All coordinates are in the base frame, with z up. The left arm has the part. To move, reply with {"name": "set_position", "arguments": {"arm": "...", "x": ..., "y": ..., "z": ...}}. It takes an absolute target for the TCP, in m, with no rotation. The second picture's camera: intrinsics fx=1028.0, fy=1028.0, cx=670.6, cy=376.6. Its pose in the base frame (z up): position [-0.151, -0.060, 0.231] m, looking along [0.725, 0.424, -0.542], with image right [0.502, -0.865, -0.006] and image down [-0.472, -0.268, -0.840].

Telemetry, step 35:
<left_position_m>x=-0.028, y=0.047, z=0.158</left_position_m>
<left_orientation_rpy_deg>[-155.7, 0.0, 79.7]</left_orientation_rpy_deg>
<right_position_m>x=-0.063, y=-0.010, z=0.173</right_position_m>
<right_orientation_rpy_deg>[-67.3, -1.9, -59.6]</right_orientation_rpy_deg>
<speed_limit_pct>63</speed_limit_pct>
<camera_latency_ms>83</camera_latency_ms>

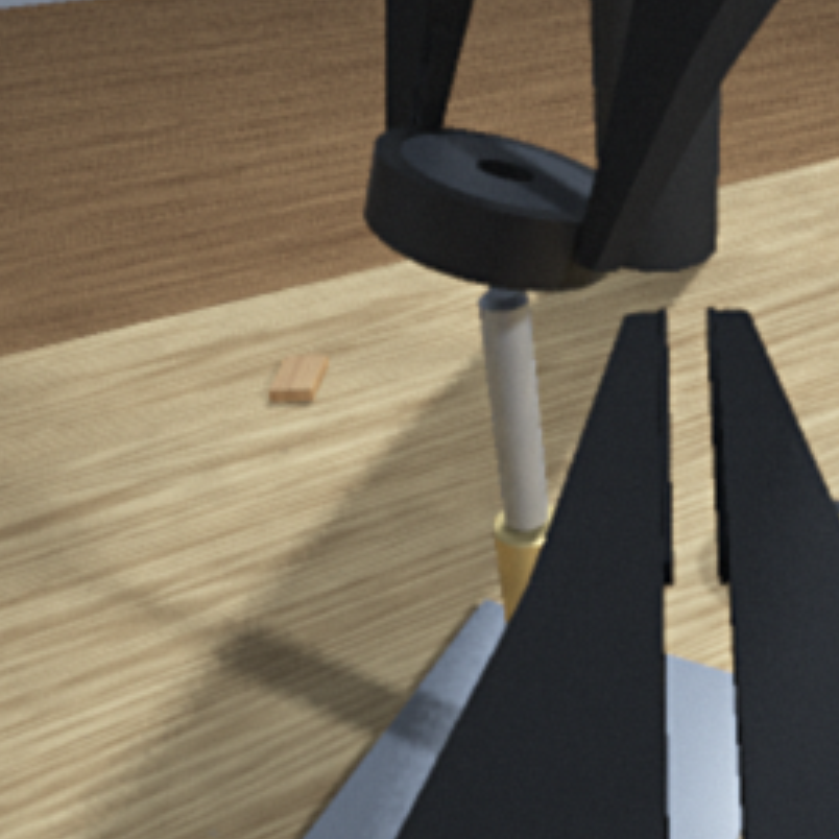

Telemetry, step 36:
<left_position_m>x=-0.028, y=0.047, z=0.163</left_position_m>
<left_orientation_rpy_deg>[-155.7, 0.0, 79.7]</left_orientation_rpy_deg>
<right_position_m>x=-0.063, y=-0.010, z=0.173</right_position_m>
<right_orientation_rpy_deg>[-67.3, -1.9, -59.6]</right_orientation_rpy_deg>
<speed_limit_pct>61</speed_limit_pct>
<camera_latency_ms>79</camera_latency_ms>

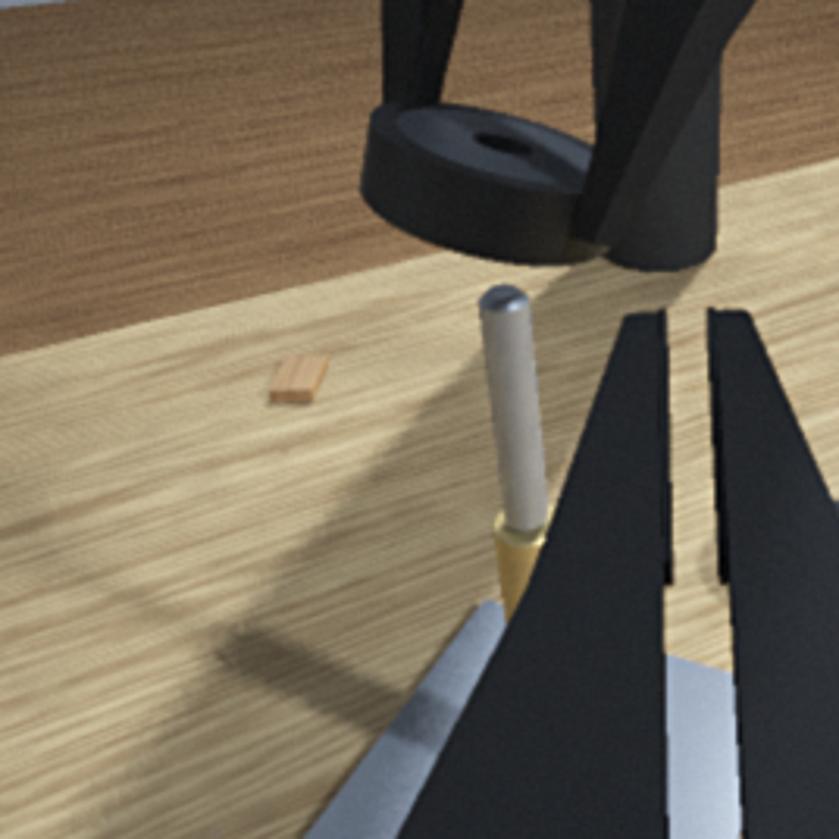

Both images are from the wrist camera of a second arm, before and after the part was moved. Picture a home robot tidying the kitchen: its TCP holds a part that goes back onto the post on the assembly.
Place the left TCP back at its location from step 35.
{"name": "set_position", "arguments": {"arm": "left", "x": -0.028, "y": 0.047, "z": 0.158}}
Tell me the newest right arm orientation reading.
[-67.3, -1.9, -59.6]
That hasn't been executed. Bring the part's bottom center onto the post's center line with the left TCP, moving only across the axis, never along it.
{"name": "set_position", "arguments": {"arm": "left", "x": -0.024, "y": 0.049, "z": 0.163}}
